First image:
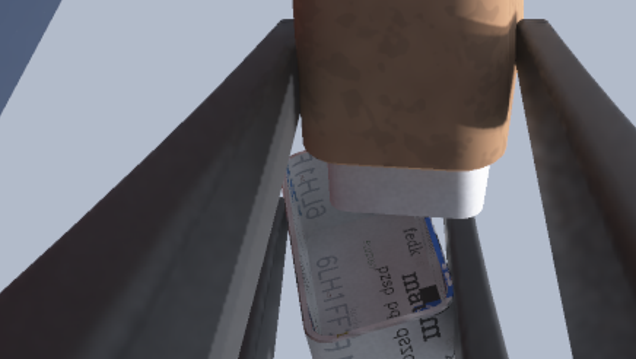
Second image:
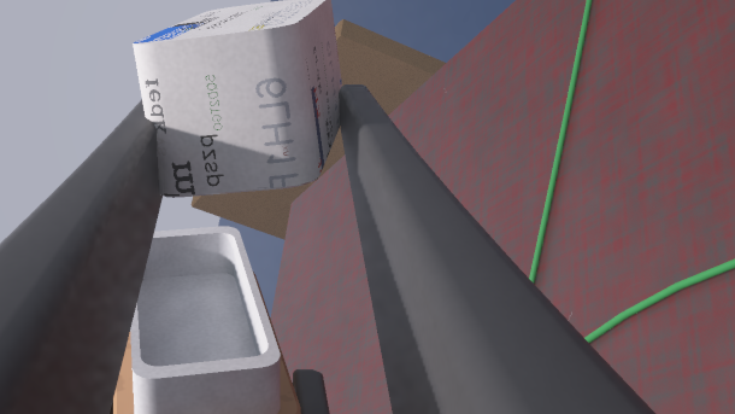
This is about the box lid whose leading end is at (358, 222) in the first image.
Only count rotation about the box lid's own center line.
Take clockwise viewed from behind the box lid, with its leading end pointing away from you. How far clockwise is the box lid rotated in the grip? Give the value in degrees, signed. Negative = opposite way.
10
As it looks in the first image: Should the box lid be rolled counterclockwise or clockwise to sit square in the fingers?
clockwise
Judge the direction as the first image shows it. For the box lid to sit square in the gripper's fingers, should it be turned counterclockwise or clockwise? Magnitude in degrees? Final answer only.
clockwise, 10°
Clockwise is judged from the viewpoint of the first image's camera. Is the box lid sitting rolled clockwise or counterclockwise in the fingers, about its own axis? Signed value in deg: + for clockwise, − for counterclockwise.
-10
